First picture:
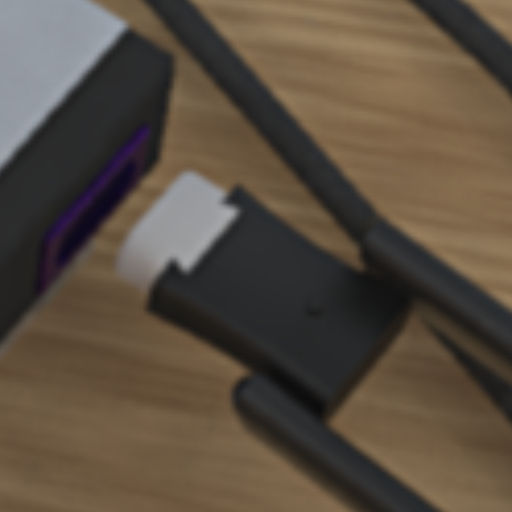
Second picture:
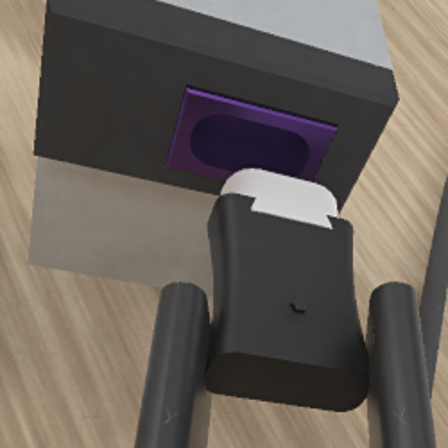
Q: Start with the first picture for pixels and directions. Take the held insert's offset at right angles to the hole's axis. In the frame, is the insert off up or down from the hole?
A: up
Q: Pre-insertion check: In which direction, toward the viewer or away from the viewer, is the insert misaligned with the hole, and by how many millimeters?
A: Away from the viewer, 7 mm
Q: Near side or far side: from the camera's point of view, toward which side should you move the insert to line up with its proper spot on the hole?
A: Near side
